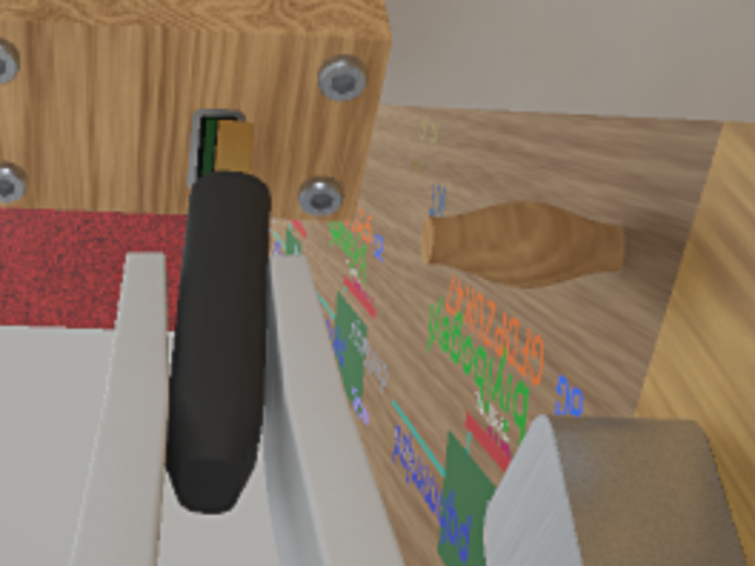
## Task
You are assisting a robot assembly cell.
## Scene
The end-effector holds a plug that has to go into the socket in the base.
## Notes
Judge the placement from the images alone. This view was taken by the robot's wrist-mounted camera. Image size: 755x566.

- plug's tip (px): (232, 155)
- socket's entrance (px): (215, 151)
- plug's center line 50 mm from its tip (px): (209, 467)
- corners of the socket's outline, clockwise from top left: (200, 114), (238, 116), (230, 186), (195, 185)
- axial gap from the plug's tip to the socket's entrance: 3.1 mm
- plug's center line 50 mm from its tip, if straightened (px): (243, 472)
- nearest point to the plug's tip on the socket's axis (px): (216, 166)
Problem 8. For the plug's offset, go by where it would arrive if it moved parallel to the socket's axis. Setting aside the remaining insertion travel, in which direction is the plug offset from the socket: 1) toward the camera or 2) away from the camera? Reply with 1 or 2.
1
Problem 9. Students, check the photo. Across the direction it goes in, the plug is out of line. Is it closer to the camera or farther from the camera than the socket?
Closer
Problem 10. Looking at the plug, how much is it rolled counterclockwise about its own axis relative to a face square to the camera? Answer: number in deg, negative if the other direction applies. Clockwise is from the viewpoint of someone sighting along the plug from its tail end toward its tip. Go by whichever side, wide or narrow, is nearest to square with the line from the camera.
-1.4
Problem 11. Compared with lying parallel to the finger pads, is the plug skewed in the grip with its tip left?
no
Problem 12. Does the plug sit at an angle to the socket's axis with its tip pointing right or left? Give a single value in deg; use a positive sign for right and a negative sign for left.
4.0
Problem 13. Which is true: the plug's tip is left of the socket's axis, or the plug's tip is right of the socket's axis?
right
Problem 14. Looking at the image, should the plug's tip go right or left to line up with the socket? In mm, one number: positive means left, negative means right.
2.2
